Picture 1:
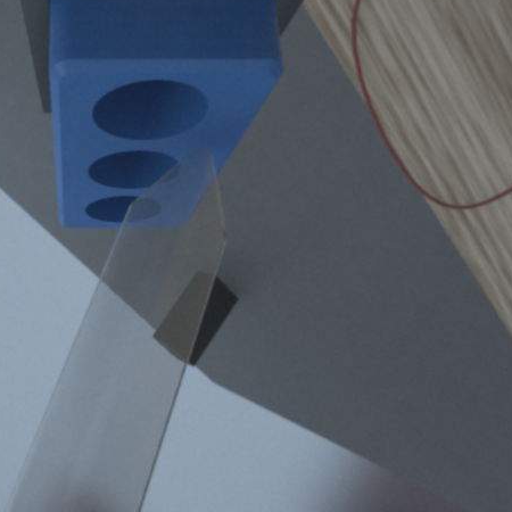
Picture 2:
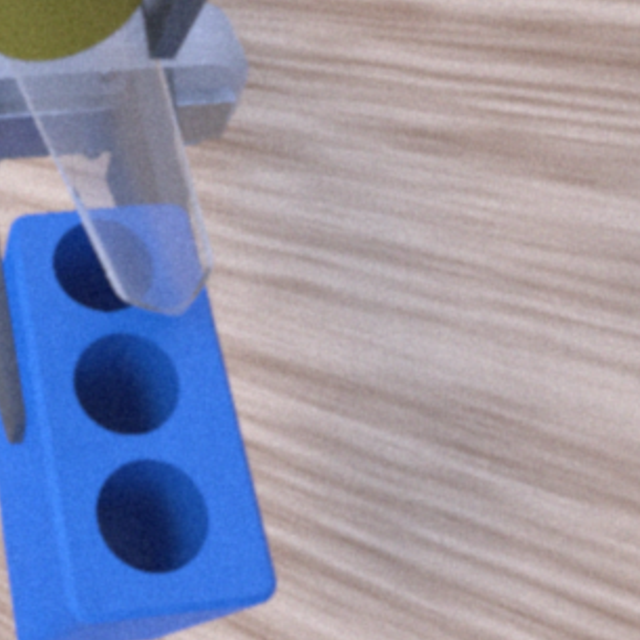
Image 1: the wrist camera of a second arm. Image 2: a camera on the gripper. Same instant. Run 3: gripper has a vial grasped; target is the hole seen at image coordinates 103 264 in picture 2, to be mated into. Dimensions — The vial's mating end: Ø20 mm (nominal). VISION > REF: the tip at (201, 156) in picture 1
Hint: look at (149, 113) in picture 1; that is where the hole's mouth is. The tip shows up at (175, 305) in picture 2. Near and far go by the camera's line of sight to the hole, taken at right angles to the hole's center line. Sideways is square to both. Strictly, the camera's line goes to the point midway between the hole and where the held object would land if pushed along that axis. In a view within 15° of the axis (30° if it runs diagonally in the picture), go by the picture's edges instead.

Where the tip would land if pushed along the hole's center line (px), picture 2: (171, 311)
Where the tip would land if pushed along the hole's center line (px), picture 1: (200, 142)

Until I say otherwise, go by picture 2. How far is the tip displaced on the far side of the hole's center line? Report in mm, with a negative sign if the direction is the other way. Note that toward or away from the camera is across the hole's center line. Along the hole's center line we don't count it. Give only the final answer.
-2.3

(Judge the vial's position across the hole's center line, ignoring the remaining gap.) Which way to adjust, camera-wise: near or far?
Far.

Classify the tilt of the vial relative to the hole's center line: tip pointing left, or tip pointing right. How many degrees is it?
Right, 23°
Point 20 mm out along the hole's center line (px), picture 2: (122, 221)
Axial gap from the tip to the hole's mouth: 3.4 mm
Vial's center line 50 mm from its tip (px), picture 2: (126, 171)

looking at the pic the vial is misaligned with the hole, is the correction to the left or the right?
to the left

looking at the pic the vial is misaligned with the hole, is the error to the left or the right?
to the right
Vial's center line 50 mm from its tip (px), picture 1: (120, 378)
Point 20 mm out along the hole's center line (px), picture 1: (154, 210)

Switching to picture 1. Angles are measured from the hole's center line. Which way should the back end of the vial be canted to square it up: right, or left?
It should be canted right.
